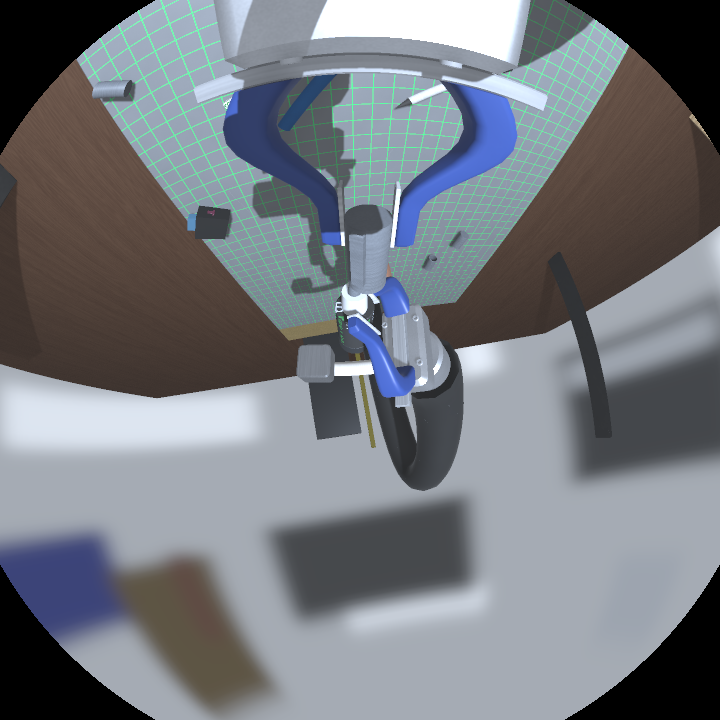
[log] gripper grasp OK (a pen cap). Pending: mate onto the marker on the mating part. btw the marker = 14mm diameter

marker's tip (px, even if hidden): [354, 280]
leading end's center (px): [366, 280]
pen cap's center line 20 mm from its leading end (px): [367, 247]
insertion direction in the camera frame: [-0.01, 0.37, 0.93]
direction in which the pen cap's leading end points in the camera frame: [0.01, 0.40, 0.92]
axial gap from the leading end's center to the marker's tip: 1 mm
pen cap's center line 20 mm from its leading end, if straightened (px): [368, 248]
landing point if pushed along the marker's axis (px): [366, 281]
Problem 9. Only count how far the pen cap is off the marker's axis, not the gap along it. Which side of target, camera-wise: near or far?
Near.
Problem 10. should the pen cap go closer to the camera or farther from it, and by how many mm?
farther from the camera, 1 mm
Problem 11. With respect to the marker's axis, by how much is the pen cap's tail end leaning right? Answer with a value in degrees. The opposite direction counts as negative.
-1
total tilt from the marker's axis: 2 degrees
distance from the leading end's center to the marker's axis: 6 mm
